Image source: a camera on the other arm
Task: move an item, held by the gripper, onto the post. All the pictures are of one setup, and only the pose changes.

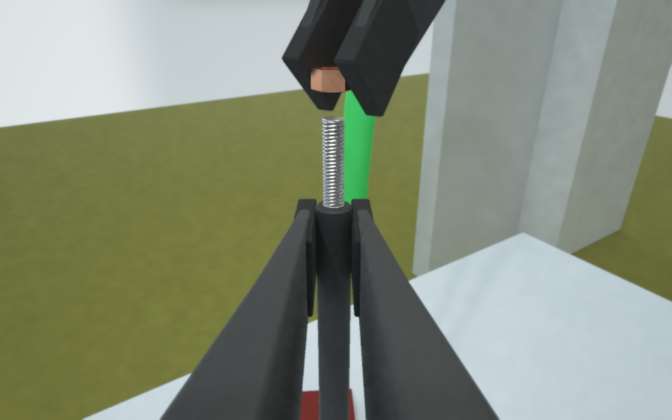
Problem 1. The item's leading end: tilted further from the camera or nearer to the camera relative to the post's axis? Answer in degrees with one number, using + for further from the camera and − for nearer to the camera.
0
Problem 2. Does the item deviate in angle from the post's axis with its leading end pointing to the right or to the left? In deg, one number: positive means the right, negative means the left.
0
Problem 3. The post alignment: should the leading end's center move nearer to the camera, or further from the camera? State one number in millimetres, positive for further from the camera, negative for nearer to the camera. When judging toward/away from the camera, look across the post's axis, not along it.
0.0

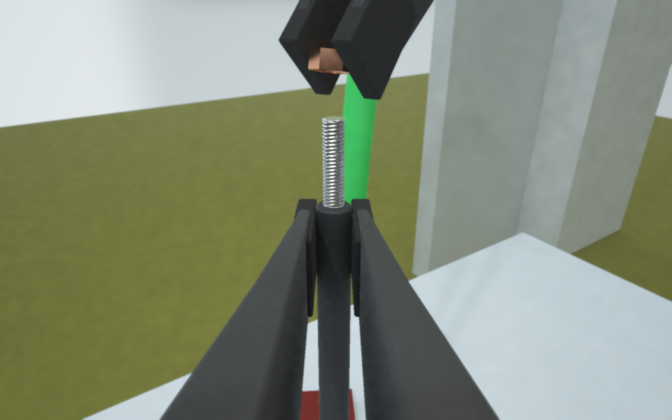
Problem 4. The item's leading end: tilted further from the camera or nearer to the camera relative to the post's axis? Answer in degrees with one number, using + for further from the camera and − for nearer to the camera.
-8
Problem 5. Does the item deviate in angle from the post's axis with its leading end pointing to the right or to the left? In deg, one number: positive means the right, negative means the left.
-5
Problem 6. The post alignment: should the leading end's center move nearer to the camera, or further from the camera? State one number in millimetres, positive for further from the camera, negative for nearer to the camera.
-1.2

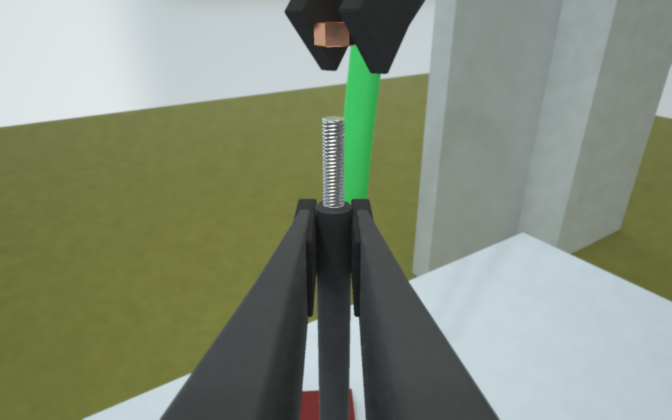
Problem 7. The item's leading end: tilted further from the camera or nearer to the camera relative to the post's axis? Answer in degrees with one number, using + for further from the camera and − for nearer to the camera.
+2
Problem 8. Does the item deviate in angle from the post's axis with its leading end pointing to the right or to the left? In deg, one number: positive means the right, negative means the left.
+1
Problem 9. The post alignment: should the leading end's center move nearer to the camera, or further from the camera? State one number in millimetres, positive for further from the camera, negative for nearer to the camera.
-1.6

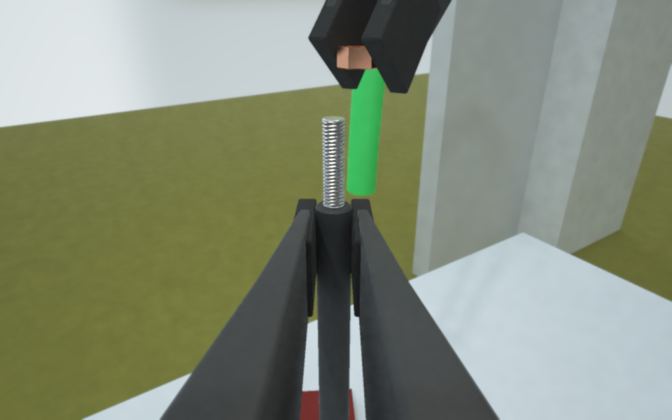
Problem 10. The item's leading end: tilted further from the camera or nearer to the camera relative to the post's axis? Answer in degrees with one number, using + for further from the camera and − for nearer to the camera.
0
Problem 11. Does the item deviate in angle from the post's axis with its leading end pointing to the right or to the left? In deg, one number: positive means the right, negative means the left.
0
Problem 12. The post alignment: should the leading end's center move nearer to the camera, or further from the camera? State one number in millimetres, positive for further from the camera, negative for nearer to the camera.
-4.8

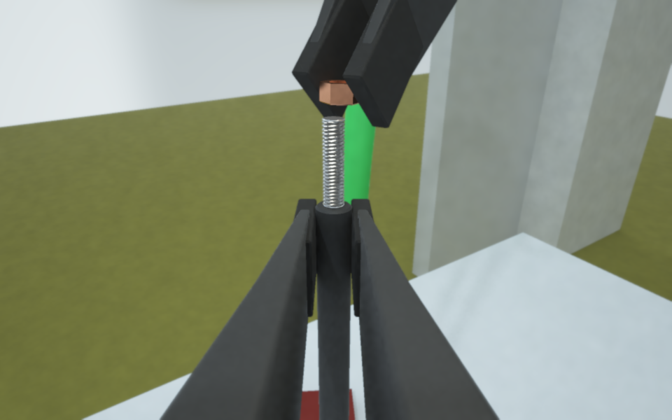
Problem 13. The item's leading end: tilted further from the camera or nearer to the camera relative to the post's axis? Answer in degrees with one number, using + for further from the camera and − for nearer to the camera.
0
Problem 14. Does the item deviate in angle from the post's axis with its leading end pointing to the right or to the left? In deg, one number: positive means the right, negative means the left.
-1
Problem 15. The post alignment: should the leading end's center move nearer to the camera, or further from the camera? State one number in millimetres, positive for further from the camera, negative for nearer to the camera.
-3.1

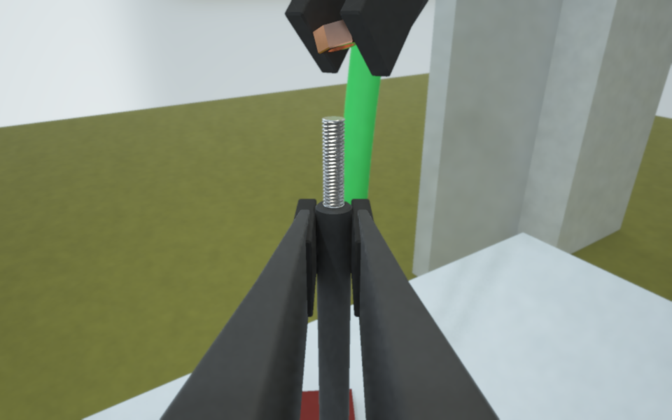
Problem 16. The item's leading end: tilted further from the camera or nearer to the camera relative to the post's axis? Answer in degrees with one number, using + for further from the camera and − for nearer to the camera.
-9
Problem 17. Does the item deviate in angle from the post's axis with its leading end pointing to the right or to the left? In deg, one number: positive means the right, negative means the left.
+15
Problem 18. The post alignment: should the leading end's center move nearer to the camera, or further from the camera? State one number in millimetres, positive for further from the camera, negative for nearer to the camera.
+0.7

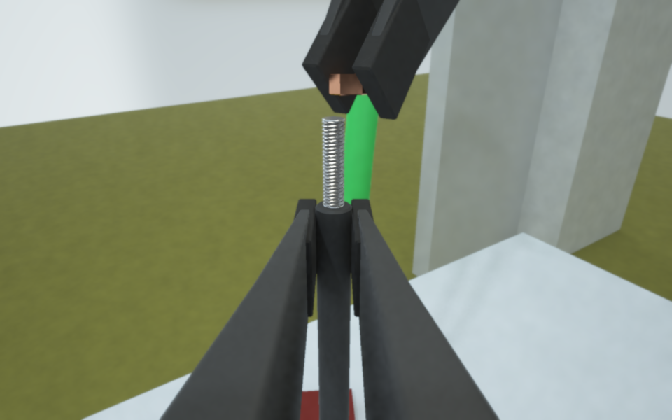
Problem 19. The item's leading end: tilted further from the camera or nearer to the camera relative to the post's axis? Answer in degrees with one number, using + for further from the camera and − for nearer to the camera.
-5
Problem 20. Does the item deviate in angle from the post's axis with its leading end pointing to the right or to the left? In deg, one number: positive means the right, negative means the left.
+1
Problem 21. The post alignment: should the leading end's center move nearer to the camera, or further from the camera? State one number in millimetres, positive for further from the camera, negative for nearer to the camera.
-6.3

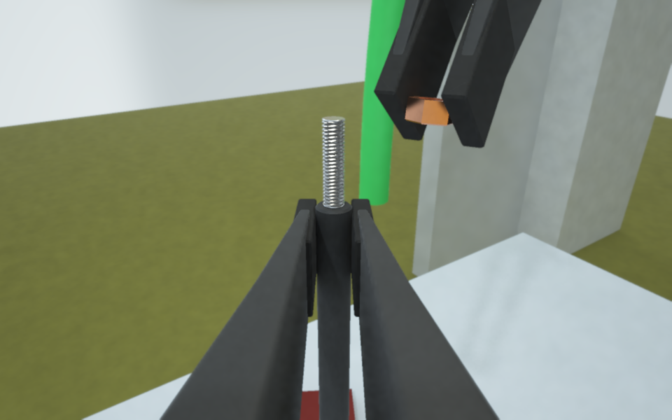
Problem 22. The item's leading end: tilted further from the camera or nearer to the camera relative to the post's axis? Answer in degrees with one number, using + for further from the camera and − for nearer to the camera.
-4
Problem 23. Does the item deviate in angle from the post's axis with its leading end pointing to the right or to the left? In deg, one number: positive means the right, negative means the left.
-4
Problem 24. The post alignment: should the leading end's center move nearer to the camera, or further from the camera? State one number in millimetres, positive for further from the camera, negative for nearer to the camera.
+11.4
